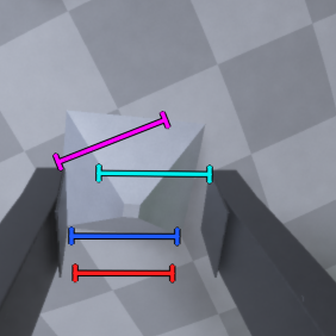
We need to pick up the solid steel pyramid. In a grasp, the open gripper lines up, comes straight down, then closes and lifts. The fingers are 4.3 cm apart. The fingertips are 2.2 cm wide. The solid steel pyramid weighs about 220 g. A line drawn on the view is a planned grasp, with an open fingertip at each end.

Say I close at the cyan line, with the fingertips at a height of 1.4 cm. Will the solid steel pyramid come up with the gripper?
No
